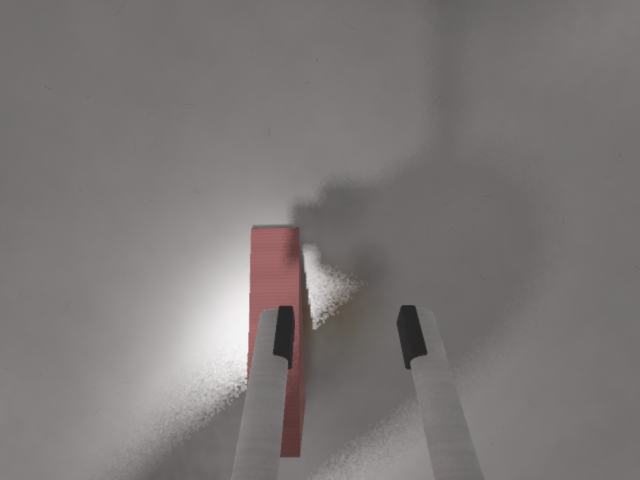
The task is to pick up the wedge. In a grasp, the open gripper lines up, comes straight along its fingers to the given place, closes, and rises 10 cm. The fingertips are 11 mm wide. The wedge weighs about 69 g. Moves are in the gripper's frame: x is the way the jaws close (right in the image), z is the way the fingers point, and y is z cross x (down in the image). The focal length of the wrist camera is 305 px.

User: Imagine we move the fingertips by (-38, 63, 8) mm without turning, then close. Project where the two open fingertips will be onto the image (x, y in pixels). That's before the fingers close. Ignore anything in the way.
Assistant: (240, 361) and (315, 361)

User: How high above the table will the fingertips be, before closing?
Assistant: 13 mm

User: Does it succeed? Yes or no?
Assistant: Yes

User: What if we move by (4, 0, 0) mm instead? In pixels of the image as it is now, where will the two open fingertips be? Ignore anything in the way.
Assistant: (304, 314) and (408, 313)

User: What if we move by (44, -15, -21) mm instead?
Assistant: (412, 342) and (544, 342)
